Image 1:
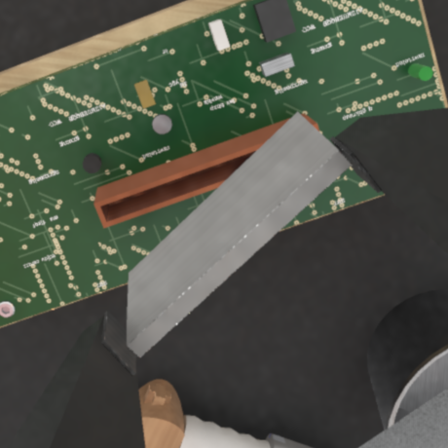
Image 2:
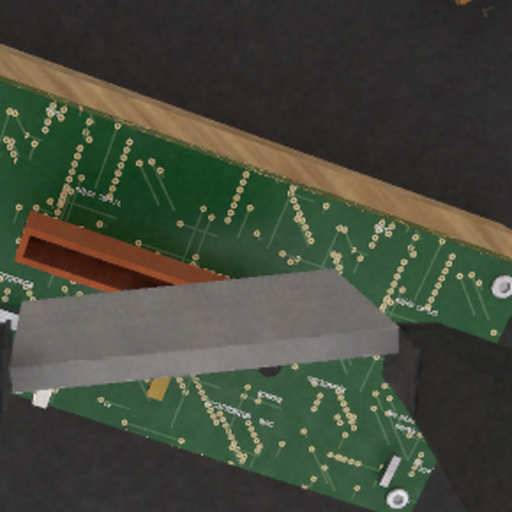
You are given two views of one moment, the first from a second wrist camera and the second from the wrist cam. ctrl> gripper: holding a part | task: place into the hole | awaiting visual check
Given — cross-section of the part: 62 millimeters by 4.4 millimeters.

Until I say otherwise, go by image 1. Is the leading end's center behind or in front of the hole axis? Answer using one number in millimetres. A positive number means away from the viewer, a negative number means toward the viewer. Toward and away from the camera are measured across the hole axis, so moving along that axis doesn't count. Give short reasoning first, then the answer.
Image 1: leading end at (215, 200), hole at (208, 176)
Image 2: leading end at (178, 295), hole at (166, 293)
Let g be the gap along the axis, d the offset away from image 1's camera, and s the offset to the right in image 1
s ≈ 0.0 mm
In image 1 it looks 6.5 mm out along the axis: 0.27 g + 0.96 d = 6.5
In image 2 it looks 0.9 mm out along the axis: 0.31 g - 0.76 d - 0.57 s = 0.9
Solving: g = 11.5 mm, d = 3.5 mm
Answer: 3.5
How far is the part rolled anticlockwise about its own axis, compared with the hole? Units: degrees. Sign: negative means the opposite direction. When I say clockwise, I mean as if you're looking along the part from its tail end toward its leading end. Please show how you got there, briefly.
Across its leading end, its midline runs from (134, 277) to (303, 117)
Matched to the hole, that would run from (106, 239) to (329, 160)
So it's rolled about 25° anticlockwise
Answer: 25
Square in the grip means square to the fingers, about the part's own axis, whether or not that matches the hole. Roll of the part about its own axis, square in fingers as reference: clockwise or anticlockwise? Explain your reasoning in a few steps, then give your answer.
Across its leading end, its midline runs from (134, 277) to (303, 117)
Square in the fingers, that would run from (126, 269) to (311, 126)
So it's rolled about 6° anticlockwise
Answer: Anticlockwise
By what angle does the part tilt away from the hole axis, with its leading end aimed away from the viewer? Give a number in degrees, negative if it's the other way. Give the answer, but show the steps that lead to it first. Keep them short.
If it were straight, the part would be seen about 18° from end-on
It's seen about 20° from end-on
Its tail end leans 20 - 18 = 2° away from the viewer, so its leading end points toward the viewer
Answer: -2
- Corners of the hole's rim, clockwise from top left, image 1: (100, 206), (313, 129), (318, 146), (106, 222)
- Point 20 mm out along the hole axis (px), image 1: (214, 197)
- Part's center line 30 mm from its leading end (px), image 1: (229, 243)
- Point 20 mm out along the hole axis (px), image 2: (175, 324)
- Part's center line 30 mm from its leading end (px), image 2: (197, 343)
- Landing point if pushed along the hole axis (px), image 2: (173, 279)
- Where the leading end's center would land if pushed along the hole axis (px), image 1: (211, 188)
